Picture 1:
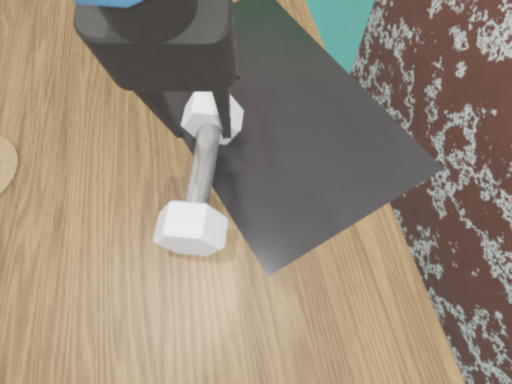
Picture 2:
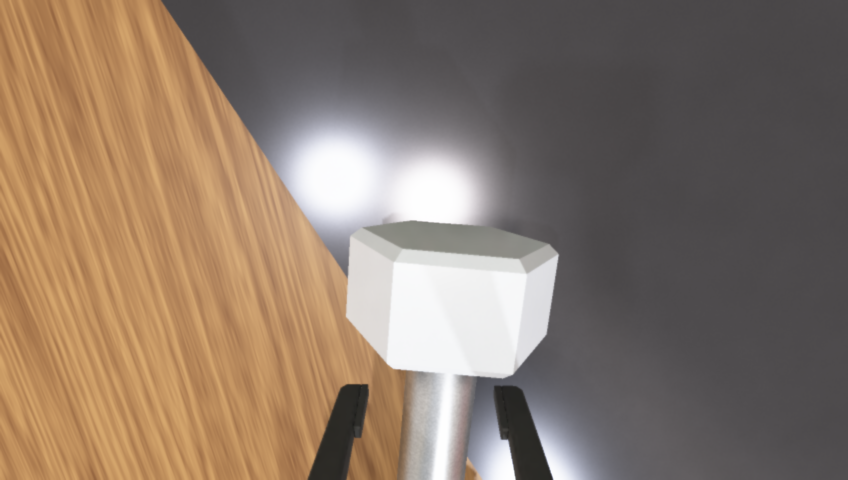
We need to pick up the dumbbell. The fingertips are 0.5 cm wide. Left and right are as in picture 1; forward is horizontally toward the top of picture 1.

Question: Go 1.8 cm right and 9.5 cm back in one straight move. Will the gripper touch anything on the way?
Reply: Yes
